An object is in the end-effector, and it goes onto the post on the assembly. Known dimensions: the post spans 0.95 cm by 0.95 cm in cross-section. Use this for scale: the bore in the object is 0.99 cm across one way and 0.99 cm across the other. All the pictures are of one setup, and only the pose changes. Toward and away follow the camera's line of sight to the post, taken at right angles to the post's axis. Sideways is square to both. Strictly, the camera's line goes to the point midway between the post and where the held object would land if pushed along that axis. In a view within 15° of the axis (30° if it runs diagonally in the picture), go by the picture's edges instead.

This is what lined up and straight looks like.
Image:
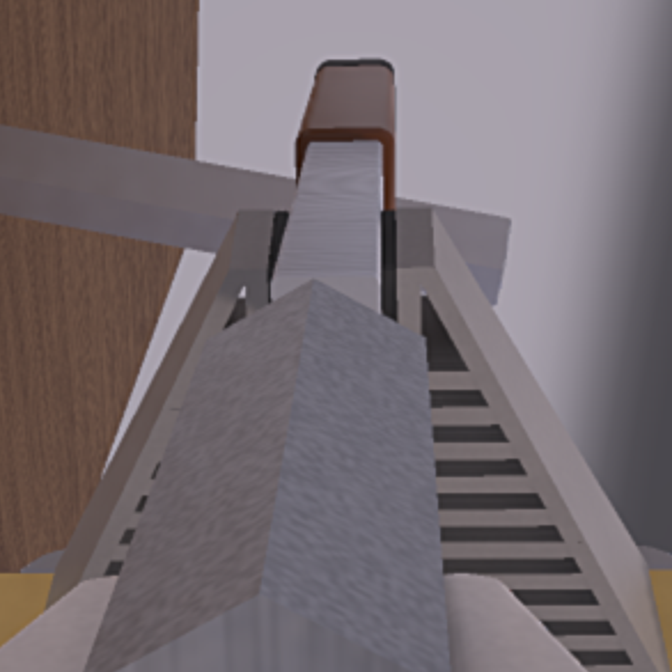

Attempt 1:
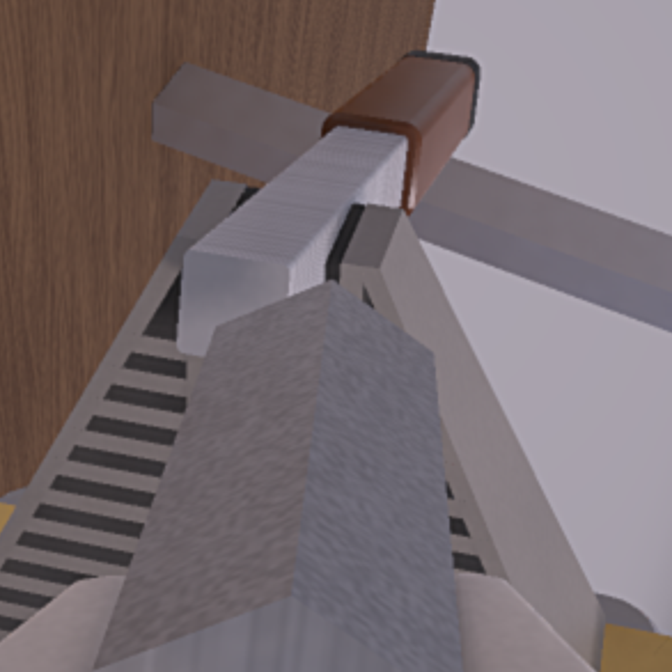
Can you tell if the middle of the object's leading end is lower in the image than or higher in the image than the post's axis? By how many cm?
lower, 0.25 cm
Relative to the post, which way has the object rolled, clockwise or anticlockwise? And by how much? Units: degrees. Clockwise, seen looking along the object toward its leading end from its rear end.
clockwise, 1°
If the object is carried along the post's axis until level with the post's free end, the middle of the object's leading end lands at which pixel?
[351, 345]
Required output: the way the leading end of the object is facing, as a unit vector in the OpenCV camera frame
[0.02, -0.24, 0.97]

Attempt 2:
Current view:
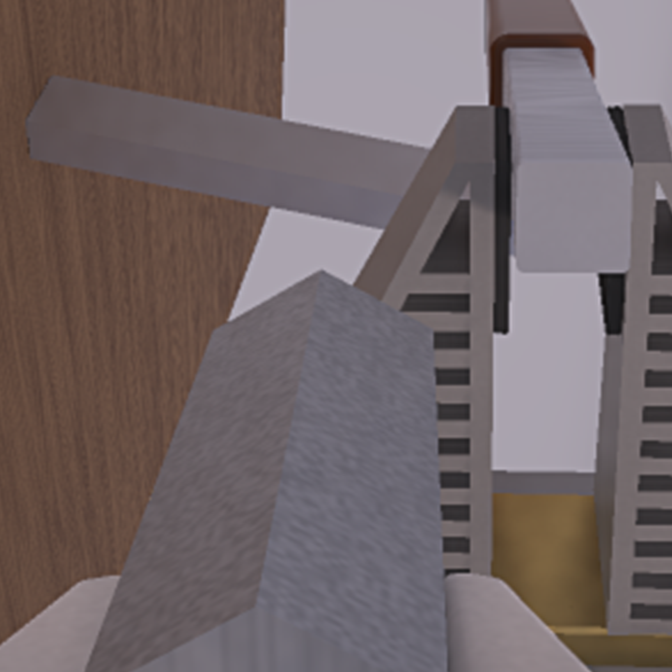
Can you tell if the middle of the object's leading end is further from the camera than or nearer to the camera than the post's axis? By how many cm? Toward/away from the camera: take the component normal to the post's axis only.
further, 1.05 cm
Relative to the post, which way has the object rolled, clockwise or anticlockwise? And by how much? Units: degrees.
0°
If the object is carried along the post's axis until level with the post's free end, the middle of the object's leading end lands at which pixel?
[340, 325]
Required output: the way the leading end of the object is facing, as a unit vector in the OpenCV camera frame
[0.04, -0.27, 0.96]

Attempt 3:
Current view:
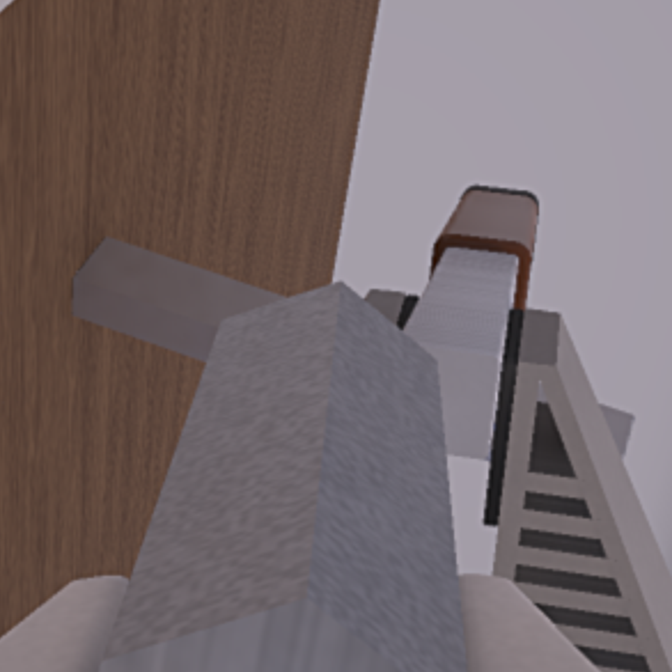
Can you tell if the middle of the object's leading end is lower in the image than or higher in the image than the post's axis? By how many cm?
higher, 0.46 cm
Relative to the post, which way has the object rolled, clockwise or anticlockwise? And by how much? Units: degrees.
clockwise, 5°
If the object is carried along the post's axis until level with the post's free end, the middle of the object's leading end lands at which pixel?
[351, 348]
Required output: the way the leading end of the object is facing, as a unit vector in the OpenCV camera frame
[0.02, -0.24, 0.97]

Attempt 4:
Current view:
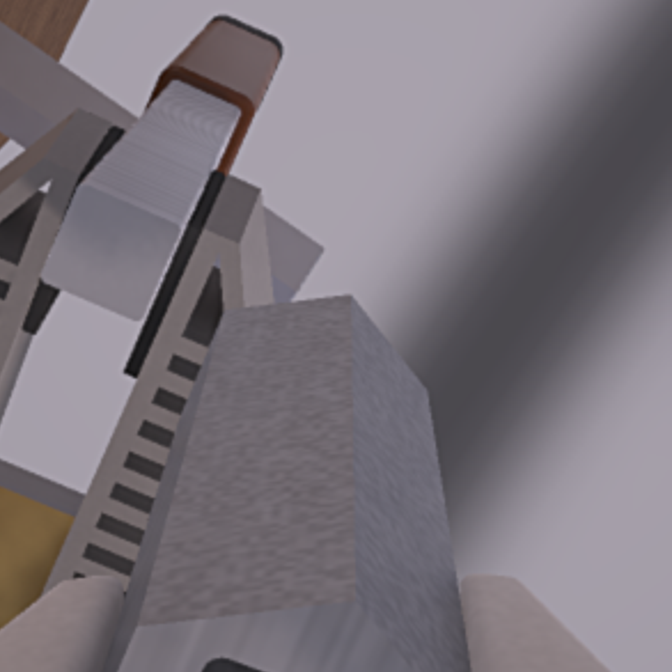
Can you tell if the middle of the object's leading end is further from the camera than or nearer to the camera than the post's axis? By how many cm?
further, 0.20 cm
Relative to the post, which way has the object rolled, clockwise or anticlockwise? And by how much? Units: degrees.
anticlockwise, 2°
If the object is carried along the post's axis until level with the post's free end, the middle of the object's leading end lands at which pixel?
[309, 346]
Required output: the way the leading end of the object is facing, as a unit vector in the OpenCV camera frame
[-0.01, -0.23, 0.97]

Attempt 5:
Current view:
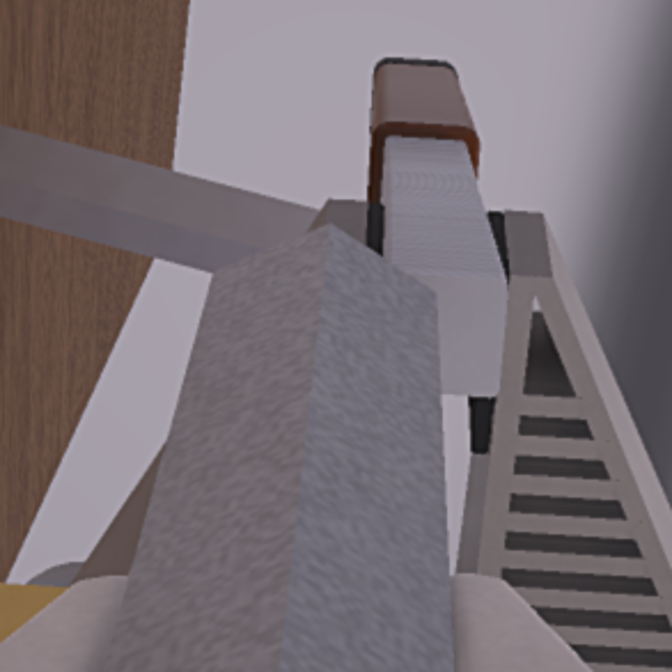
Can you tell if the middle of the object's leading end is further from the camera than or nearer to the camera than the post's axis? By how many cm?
nearer, 0.04 cm
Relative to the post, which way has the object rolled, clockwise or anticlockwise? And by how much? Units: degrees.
clockwise, 2°
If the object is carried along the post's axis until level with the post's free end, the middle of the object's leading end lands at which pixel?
[321, 330]
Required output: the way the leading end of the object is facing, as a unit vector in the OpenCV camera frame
[0.03, -0.40, 0.92]

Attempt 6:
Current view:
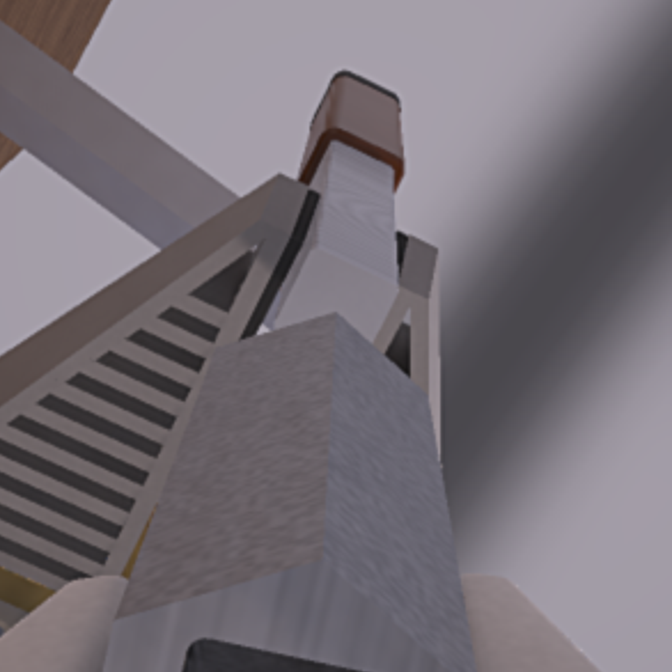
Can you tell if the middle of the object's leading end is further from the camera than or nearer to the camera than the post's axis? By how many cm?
further, 0.09 cm
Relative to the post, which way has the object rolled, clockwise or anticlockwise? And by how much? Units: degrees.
anticlockwise, 13°
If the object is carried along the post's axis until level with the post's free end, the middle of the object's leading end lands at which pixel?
[323, 316]
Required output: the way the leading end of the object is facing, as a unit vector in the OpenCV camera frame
[0.00, -0.16, 0.99]

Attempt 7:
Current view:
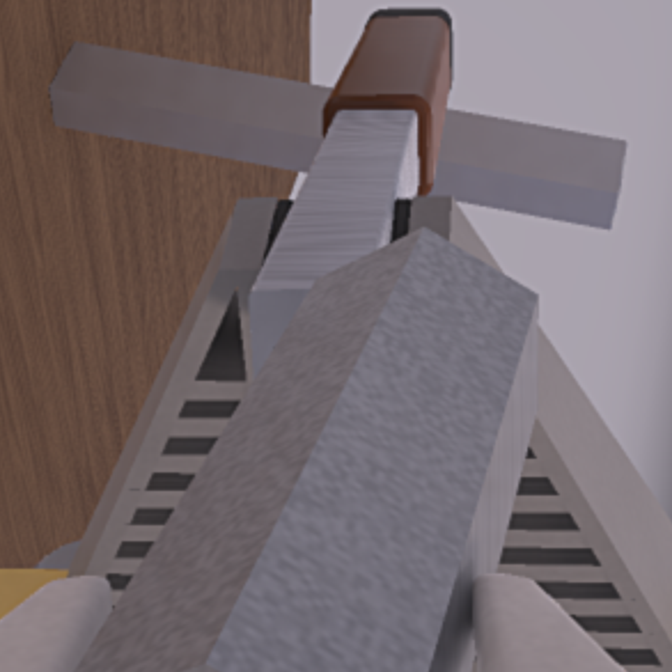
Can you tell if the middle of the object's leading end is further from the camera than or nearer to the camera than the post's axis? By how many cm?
nearer, 0.36 cm
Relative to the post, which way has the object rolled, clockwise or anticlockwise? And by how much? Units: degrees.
clockwise, 1°
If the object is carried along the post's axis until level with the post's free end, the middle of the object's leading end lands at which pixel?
[429, 330]
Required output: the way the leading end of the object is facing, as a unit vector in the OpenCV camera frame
[0.24, -0.39, 0.89]
